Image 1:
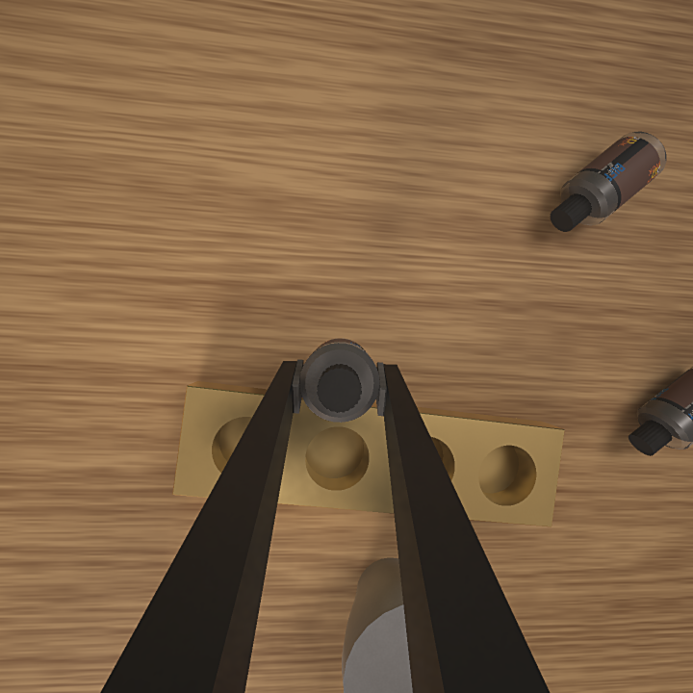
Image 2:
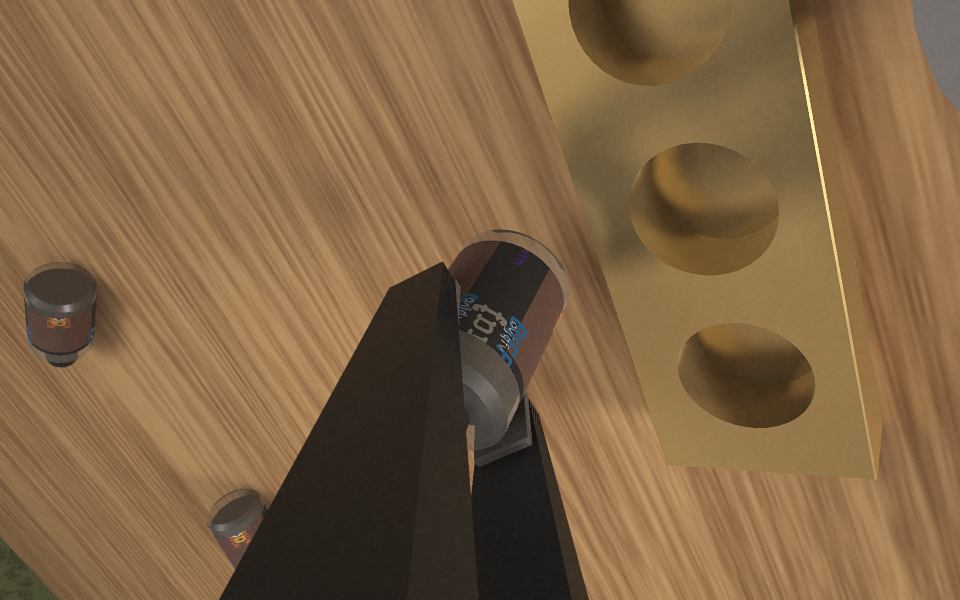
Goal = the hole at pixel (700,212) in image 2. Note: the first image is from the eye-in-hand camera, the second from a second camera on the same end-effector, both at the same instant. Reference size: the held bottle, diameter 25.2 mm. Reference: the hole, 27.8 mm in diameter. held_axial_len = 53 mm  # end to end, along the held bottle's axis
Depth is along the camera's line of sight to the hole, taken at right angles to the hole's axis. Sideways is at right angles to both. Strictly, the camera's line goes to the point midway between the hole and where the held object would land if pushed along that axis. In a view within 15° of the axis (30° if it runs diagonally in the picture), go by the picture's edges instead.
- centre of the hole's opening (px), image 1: (337, 458)
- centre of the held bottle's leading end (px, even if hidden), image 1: (340, 368)
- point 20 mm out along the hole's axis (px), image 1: (342, 474)
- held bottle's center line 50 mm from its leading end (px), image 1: (339, 388)
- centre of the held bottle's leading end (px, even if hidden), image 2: (515, 273)
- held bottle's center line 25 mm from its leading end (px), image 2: (471, 350)
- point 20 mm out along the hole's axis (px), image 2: (671, 265)
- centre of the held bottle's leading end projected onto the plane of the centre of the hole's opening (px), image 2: (530, 255)
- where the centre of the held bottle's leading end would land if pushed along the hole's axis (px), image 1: (338, 367)

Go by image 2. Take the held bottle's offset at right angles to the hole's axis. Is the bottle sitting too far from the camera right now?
Yes

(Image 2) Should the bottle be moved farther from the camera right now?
No

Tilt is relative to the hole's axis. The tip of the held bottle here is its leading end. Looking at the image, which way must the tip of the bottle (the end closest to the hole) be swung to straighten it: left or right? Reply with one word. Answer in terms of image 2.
right

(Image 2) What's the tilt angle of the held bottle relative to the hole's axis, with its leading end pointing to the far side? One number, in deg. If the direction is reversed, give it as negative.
-1

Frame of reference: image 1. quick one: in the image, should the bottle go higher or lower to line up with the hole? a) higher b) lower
b

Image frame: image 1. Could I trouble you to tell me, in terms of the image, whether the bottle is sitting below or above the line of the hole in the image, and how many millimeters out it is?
Above, 39.6 mm

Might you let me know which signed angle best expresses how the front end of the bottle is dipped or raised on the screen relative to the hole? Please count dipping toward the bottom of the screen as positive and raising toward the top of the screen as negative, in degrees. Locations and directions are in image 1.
-2°
